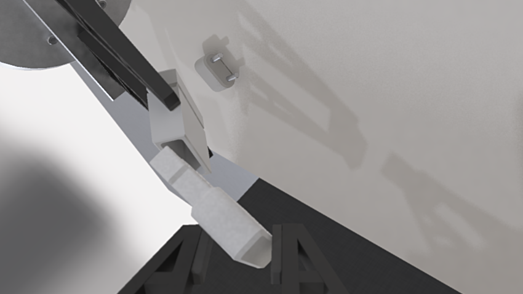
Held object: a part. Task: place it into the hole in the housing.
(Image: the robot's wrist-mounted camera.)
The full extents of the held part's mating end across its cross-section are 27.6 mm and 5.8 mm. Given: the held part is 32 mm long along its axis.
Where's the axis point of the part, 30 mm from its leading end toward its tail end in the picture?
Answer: (257, 248)

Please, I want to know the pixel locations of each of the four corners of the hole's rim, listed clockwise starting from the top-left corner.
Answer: (159, 143), (181, 138), (206, 173), (188, 177)

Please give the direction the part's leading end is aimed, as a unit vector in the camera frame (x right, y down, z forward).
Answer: [-0.72, -0.63, 0.28]

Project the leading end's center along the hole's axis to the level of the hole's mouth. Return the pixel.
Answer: (170, 121)

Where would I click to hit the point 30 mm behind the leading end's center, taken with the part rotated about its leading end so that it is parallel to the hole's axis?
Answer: (191, 284)

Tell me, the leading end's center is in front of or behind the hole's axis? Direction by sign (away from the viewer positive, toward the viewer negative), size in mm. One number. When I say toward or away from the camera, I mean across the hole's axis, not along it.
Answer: -25.1

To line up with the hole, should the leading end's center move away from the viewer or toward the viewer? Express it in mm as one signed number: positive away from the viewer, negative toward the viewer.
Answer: 25.1

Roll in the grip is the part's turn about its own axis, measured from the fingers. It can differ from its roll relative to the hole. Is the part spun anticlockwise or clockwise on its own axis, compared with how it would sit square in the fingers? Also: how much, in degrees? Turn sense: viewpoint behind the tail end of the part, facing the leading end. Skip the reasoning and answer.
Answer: anticlockwise, 10 degrees

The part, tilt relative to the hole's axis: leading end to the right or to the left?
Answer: left

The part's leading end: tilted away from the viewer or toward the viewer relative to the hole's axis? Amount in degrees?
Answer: away, 6 degrees

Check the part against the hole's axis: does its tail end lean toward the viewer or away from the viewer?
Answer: toward

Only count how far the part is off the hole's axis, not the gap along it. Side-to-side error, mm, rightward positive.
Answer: -2.7 mm

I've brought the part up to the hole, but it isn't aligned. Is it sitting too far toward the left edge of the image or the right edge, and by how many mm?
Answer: The left edge, 2.7 mm

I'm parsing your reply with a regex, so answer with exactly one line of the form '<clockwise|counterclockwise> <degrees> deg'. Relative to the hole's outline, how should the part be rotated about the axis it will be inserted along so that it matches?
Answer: clockwise 4 deg

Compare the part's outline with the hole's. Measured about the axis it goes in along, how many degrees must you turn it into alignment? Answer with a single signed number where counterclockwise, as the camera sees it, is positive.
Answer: -4 degrees
